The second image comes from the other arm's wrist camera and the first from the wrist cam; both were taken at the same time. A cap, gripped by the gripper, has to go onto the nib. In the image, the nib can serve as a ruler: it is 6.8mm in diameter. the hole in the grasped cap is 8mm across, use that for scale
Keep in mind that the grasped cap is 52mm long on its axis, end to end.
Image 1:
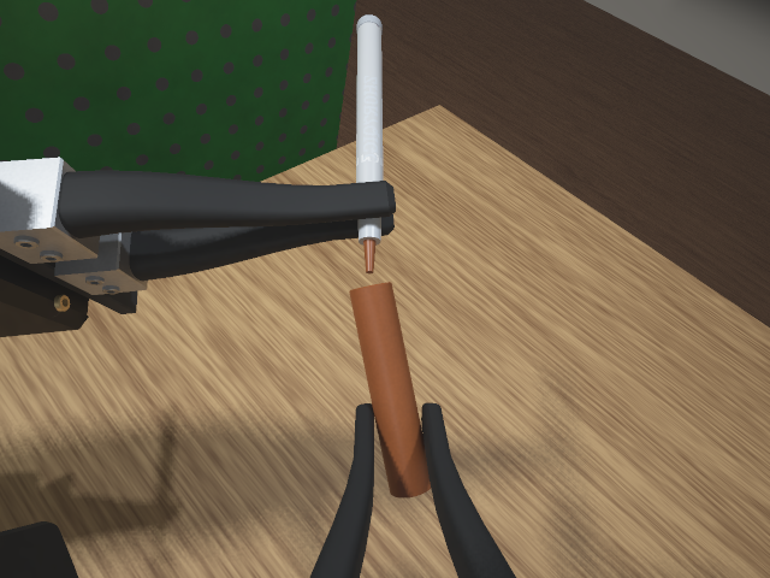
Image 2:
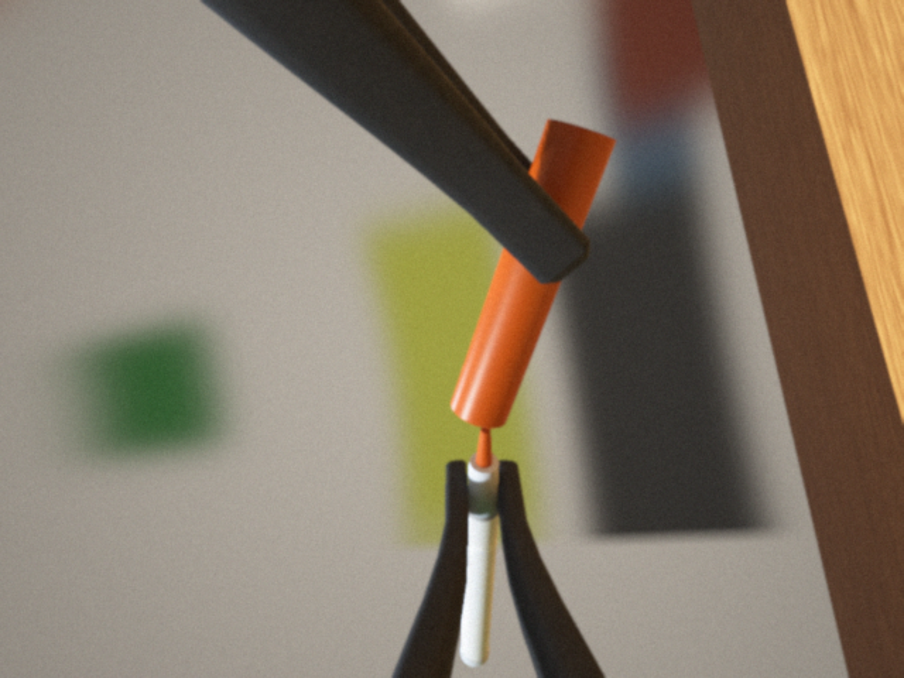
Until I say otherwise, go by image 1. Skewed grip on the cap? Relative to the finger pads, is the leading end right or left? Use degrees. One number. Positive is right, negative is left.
-11
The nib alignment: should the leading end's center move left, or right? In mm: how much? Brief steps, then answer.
Leading end at [370, 286], nib at [369, 272]
Gap along the axis ≈ 4.4 mm
Pushed straight on, it lands at [370, 270]
Its miss has a component of 0.5 px right
Scale that way ≈ 3.8 px/mm
Offset = 0.5 / 3.8 = 0.1 mm
So: left, 0.1 mm
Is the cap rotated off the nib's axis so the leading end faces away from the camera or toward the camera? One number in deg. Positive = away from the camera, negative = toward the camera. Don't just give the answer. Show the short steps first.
If it were straight, the cap would be seen about 71° from end-on
It's seen about 88° from end-on
Its tail end leans 88 - 71 = 17° away from the camera, so its leading end points toward the camera
So: -17
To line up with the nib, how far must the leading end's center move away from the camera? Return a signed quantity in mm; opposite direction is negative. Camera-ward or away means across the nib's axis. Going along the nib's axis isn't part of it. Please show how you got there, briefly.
Image 1: leading end at [370, 286], nib at [369, 272]
Image 2: leading end at [478, 412], nib at [485, 430]
Let g be the gap along the axis, d the offset away from image 1's camera, and s the offset to the right in image 1
s ≈ 0.1 mm
In image 1 it looks 3.5 mm out along the axis: 0.93 g + 0.36 d = 3.5
In image 2 it looks -1.6 mm across the axis (right is positive): 1.0 d - 0.08 s = -1.6
Solving: g = 4.4 mm, d = -1.6 mm
So: 1.6
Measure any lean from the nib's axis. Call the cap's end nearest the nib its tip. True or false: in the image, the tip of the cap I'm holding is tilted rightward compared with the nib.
False
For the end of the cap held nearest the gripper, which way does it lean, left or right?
right
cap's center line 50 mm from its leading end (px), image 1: [409, 477]
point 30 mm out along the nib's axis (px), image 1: [369, 388]
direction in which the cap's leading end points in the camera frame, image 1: [-0.20, -0.98, 0.02]
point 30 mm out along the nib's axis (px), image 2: [492, 294]
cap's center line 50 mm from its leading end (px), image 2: [575, 146]
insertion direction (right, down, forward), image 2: [0.00, 0.84, 0.55]
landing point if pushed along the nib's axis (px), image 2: [477, 429]
